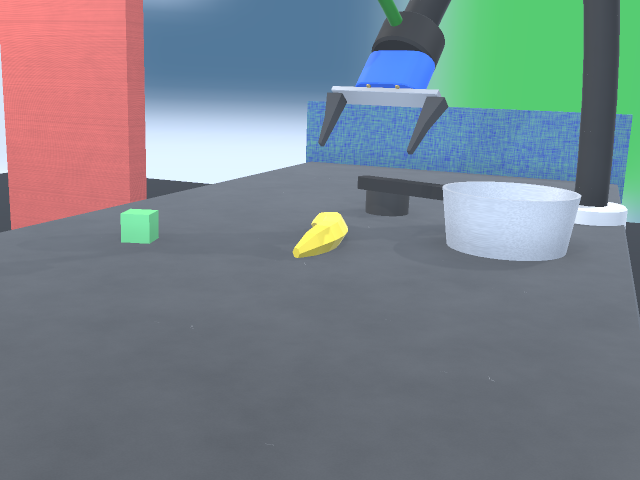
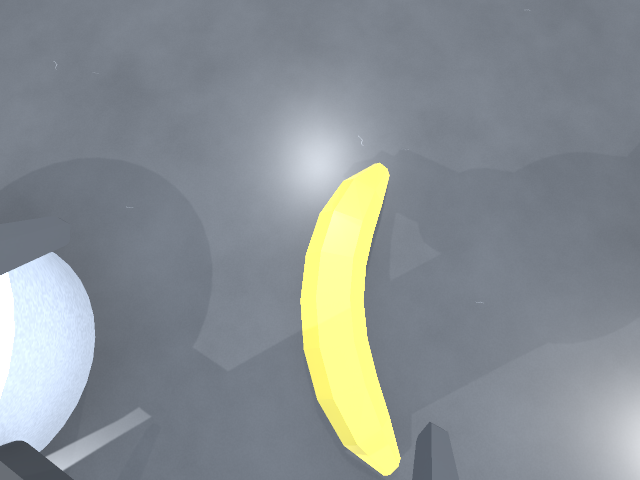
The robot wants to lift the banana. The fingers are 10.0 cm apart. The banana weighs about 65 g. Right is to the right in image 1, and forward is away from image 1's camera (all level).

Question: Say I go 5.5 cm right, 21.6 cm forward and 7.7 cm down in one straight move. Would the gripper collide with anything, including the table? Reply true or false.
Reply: false
